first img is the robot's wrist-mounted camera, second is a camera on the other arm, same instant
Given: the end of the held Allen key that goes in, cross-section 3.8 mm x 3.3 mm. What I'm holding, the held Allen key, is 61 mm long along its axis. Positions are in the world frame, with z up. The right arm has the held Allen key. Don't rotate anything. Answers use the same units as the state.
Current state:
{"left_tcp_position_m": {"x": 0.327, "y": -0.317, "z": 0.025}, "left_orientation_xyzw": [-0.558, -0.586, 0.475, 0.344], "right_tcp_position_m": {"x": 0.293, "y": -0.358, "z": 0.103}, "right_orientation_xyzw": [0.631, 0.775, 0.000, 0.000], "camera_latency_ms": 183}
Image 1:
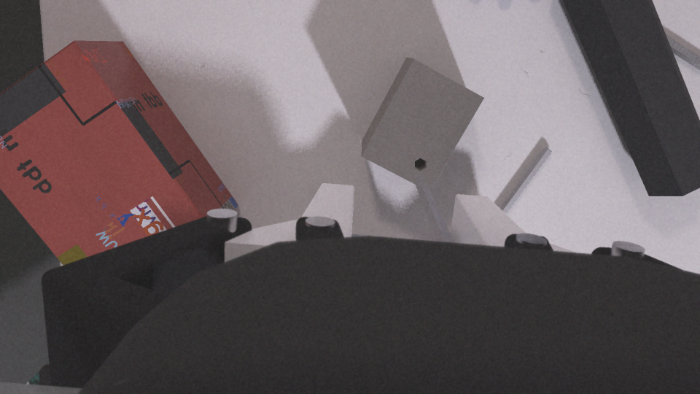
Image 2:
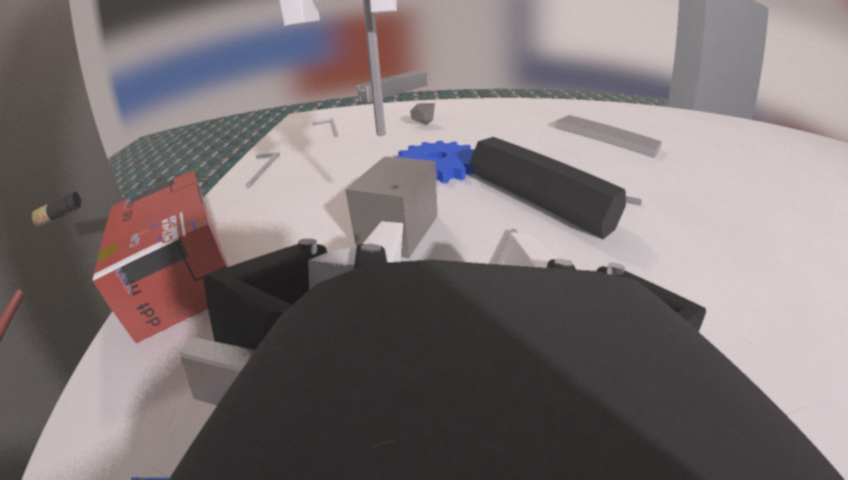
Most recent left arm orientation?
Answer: [-0.558, -0.586, 0.475, 0.344]

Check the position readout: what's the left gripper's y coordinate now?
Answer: -0.317 m
